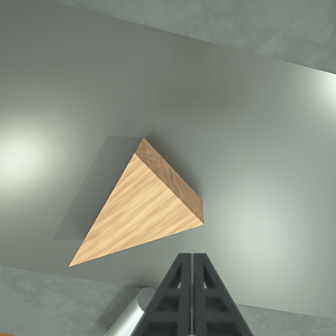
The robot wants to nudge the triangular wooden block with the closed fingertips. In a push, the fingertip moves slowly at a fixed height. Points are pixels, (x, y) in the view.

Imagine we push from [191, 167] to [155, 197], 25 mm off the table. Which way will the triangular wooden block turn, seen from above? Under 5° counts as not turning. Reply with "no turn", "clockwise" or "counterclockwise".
no turn
